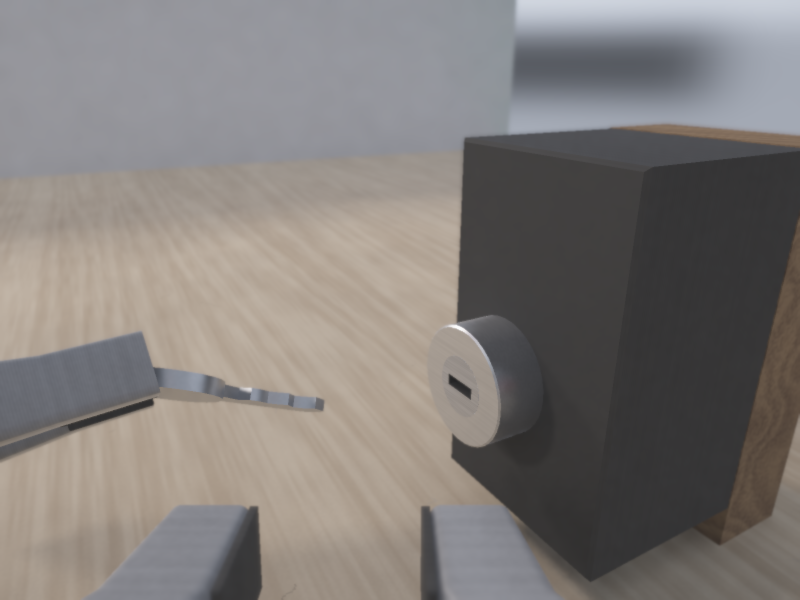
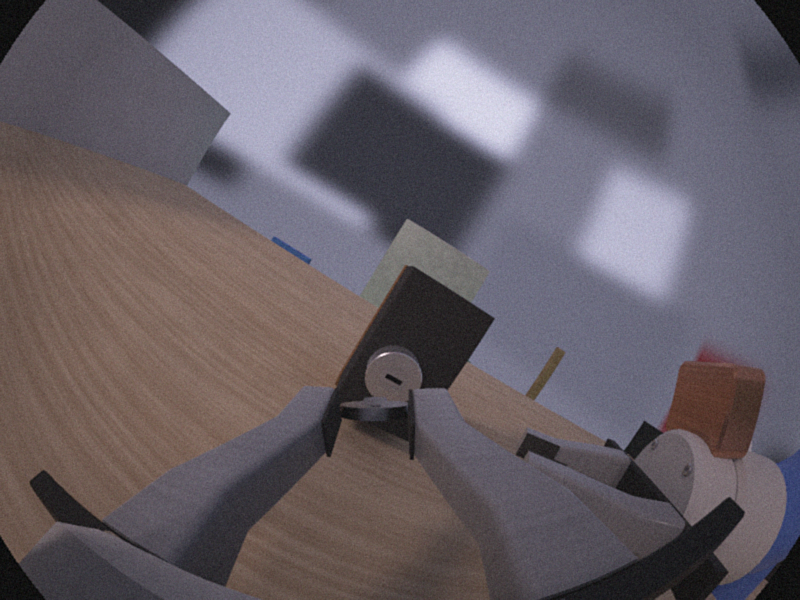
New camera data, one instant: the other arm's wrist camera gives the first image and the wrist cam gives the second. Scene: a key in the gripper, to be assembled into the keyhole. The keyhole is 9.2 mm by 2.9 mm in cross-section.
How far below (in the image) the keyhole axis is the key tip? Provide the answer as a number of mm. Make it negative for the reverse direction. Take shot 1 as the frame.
-4
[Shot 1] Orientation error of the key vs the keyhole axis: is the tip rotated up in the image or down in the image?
down
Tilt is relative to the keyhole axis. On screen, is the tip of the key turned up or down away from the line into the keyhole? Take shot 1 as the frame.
down
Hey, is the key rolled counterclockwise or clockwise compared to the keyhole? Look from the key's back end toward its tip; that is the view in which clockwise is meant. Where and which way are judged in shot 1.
counterclockwise
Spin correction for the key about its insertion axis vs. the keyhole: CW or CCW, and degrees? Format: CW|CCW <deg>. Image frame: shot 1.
CW 32
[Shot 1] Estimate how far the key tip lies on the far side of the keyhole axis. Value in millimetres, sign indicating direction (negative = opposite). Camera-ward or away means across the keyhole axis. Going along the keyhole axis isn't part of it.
8
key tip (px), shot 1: (321, 406)
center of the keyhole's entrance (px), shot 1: (459, 386)
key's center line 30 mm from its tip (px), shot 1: (183, 387)
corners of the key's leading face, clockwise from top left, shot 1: (320, 401), (324, 399), (323, 411), (319, 412)
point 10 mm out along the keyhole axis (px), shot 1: (423, 396)
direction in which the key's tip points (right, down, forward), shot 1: [0.88, 0.19, 0.42]
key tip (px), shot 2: (376, 400)
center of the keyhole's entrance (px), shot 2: (393, 379)
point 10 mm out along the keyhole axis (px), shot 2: (394, 387)
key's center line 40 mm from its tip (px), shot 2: (375, 413)
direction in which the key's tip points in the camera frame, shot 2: [-0.08, 0.25, 0.96]
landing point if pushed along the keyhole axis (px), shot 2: (378, 372)
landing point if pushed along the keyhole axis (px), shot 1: (438, 373)
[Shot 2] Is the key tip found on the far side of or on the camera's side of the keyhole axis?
camera's side
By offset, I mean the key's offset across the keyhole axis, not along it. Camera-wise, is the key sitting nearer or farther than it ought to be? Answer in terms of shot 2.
nearer
